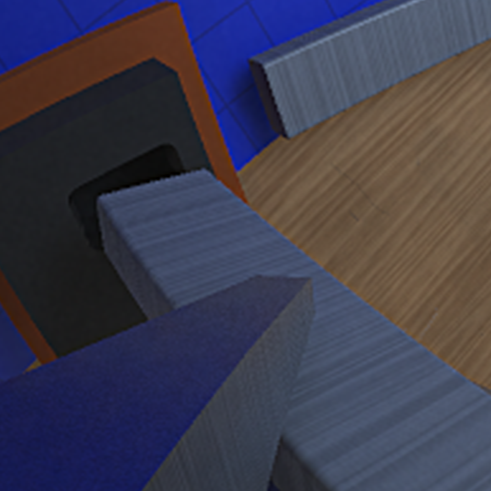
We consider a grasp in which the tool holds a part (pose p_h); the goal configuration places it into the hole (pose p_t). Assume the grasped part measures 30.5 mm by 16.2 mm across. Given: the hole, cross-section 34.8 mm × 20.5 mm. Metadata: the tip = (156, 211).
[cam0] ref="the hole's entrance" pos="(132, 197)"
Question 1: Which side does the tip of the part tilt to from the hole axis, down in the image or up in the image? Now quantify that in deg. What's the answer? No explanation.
up, 6°
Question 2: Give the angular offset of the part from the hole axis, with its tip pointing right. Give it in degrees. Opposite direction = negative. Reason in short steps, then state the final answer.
Tip at (156, 211)
50 mm back along its center line: (251, 316)
If it were straight, that would be at (223, 304)
The difference has a component of 25.5 px right
At about 5.12 px/mm, that's 25.5 / 5.12 = 5.0 mm
Its tail end leans asin(5.0 / 50) = 6° that way, so its tip points left
Answer: -6
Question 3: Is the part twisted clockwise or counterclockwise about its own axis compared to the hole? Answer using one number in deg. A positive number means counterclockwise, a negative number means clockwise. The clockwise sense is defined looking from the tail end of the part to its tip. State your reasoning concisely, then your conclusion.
Across its tip, its midline runs from (100, 227) to (210, 196)
Matched to the hole, that would run from (105, 242) to (207, 182)
So it's rolled about 16° clockwise
Answer: -16
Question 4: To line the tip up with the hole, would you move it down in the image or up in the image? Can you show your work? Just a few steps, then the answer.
Tip at (156, 211), hole at (132, 197)
Gap along the axis ≈ 24.0 mm
Pushed straight in, it lands at (137, 182)
Its miss has a component of 13.2 px up in the image
Scale that way ≈ 3.37 px/mm
Offset = 13.2 / 3.37 = 3.9 mm
Answer: down
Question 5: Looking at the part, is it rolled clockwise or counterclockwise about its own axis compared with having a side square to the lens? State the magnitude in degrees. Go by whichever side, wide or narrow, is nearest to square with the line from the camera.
clockwise, 30°
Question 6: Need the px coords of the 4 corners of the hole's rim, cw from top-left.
(63, 194), (172, 138), (197, 200), (95, 255)
